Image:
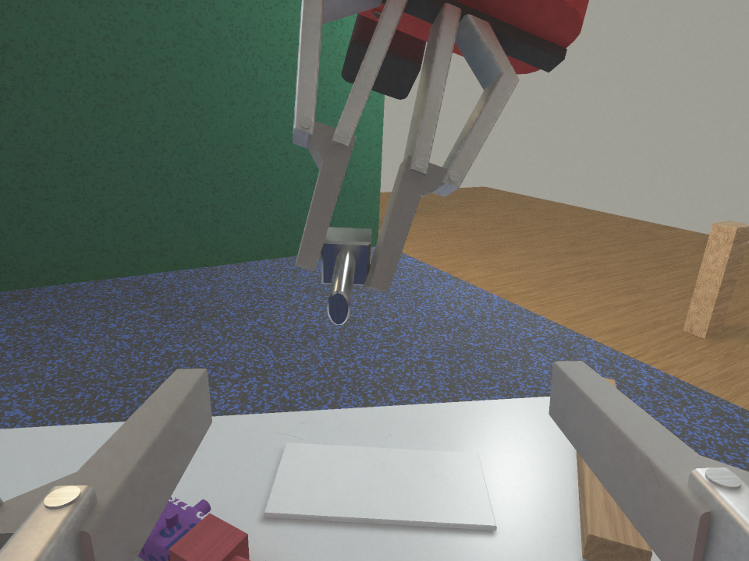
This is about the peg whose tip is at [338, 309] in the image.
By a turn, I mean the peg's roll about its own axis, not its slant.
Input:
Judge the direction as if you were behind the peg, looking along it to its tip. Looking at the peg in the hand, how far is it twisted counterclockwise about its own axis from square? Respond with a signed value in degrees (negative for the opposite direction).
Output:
-17.7

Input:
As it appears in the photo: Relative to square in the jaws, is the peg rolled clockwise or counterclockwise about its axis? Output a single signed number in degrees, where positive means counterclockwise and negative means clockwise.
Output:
17.7

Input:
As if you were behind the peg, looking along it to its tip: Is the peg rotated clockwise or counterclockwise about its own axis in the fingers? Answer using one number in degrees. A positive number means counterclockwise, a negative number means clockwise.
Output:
-17.7
